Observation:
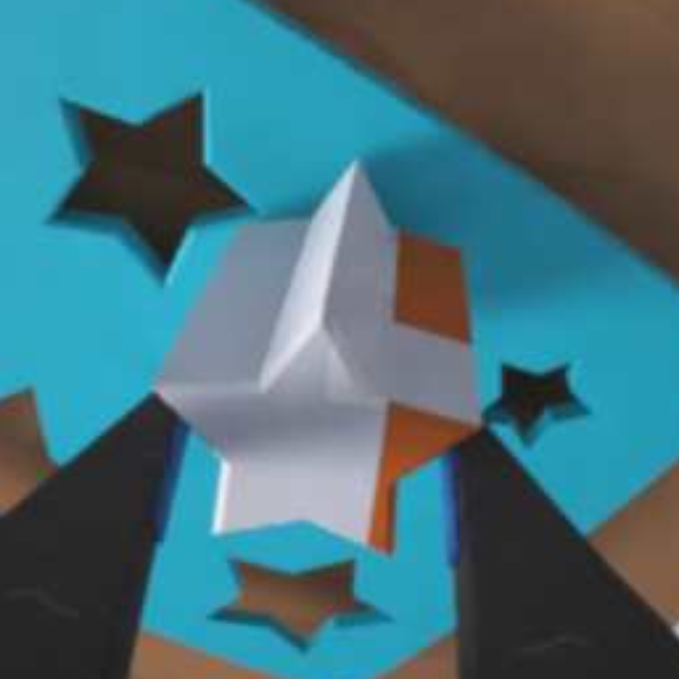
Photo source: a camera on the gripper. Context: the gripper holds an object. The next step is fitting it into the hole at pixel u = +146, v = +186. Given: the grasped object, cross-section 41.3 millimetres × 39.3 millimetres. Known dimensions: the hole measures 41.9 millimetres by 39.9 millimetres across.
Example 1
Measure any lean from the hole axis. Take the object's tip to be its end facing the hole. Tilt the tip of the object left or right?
Left

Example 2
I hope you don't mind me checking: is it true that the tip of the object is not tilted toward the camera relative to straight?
Yes

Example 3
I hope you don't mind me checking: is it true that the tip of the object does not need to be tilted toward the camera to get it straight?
No

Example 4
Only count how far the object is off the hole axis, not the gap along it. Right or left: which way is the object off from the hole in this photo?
It's off to the right.

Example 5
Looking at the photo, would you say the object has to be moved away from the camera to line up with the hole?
No

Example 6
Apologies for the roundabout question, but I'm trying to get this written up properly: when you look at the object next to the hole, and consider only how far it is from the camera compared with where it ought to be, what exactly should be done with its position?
Move it closer to the camera

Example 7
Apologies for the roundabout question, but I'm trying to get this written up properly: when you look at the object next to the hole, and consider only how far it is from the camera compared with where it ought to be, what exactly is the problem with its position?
It's too far from the camera
